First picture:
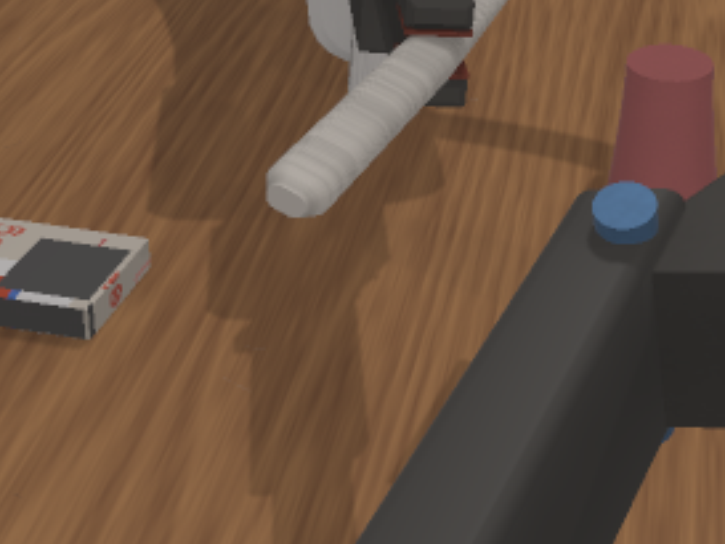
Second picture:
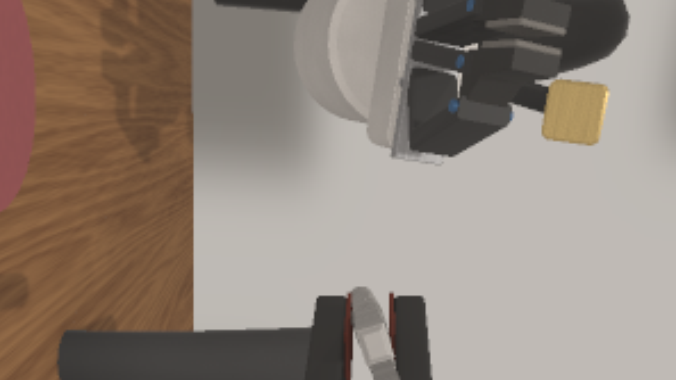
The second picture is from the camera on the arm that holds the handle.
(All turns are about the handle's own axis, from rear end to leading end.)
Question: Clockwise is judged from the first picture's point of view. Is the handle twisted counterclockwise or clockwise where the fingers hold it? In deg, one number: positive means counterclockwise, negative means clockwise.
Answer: -17
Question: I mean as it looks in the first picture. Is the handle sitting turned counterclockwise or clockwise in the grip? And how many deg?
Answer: 17° clockwise
